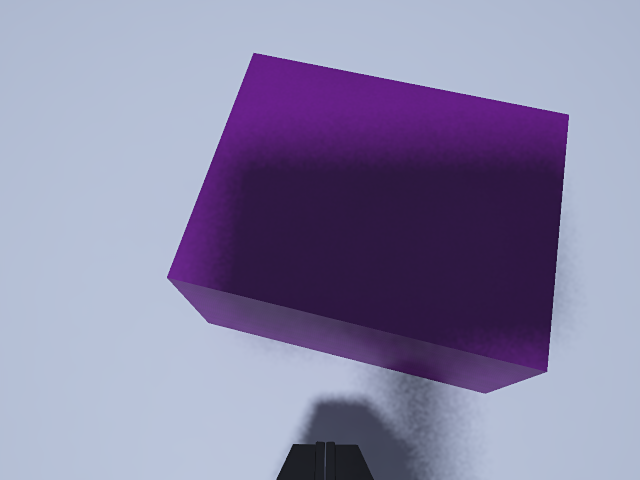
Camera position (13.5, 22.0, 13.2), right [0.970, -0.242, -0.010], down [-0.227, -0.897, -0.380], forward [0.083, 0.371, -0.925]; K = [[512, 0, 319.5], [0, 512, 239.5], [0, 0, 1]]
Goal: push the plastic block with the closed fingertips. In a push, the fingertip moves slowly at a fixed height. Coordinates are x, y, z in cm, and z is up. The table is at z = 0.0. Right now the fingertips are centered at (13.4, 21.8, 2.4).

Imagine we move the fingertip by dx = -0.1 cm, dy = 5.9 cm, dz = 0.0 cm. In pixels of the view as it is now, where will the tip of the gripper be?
(260, 194)

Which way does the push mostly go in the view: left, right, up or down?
up

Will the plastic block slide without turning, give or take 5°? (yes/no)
no
